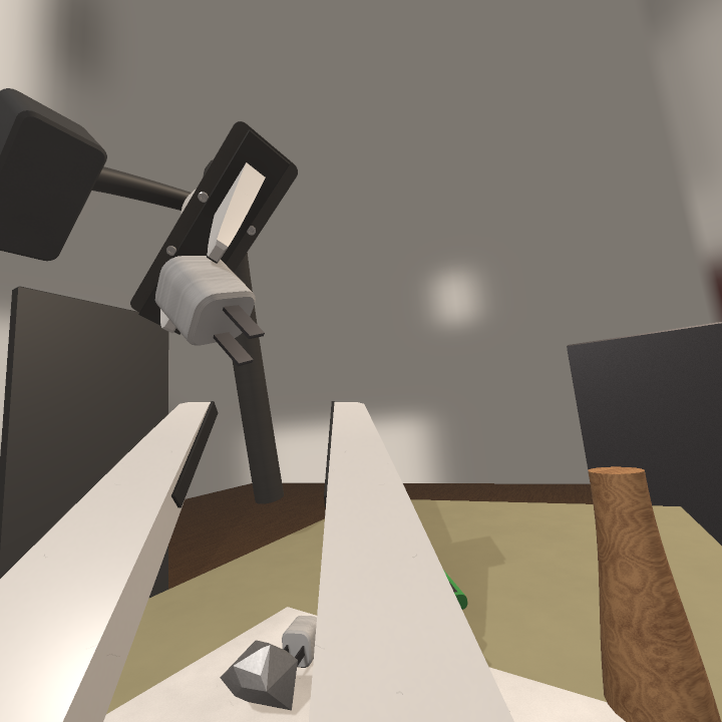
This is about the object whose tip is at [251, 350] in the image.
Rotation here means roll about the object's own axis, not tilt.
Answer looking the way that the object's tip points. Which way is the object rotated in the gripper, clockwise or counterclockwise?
Clockwise
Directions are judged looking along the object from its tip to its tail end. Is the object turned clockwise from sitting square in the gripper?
No
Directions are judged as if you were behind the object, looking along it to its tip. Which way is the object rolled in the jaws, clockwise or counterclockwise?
Clockwise
